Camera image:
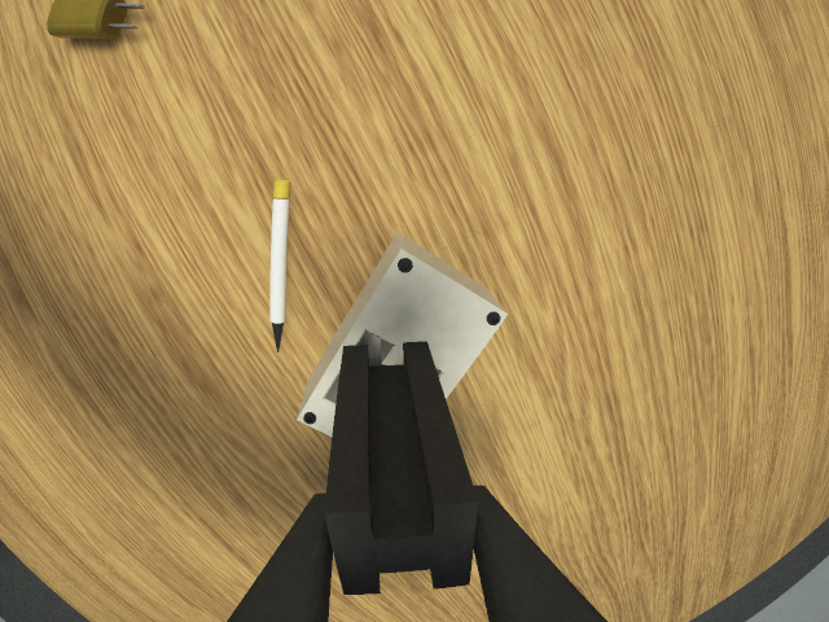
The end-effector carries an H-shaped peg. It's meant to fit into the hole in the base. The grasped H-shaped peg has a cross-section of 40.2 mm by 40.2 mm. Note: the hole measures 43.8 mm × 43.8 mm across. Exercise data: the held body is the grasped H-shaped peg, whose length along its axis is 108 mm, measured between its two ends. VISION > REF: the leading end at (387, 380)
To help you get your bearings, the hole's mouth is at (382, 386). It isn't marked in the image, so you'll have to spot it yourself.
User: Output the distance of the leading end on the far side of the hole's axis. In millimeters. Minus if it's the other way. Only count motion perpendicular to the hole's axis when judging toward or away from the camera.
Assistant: -4.5
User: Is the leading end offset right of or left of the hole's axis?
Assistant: Right
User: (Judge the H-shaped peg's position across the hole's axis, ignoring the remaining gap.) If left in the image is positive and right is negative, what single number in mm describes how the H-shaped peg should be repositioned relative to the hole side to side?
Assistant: +2.7 mm
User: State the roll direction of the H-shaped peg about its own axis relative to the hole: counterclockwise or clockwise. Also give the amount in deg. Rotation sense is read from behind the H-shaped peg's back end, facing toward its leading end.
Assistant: Counterclockwise, 34 degrees
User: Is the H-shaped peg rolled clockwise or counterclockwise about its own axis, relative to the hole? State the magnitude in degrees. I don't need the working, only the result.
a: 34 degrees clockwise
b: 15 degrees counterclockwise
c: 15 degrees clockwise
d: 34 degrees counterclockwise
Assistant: d
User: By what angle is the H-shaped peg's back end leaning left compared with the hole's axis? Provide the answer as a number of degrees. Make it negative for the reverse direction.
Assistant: -1
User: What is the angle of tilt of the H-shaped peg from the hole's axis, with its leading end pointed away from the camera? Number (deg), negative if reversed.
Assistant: +1
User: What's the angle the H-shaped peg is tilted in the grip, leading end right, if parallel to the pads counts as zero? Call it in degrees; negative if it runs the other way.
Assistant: -2
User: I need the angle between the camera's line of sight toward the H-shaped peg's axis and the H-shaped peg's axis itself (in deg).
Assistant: 29 degrees
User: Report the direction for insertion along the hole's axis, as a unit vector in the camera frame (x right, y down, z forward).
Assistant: [-0.08, -0.34, 0.94]
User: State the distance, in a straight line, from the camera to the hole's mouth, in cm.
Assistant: 21.7 cm
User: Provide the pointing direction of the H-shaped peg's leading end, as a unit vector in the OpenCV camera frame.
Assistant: [-0.10, -0.33, 0.94]
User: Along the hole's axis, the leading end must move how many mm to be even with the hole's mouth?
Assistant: 2.3 mm
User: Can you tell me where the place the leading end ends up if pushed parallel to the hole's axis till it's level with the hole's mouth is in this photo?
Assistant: (387, 378)
